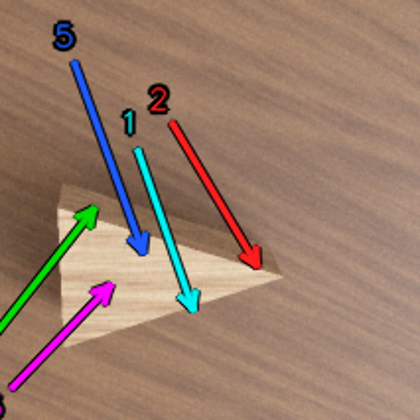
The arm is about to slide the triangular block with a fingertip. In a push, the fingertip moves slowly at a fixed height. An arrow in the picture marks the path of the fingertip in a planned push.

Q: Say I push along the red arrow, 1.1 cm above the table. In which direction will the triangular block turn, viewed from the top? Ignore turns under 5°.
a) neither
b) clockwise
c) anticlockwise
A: b
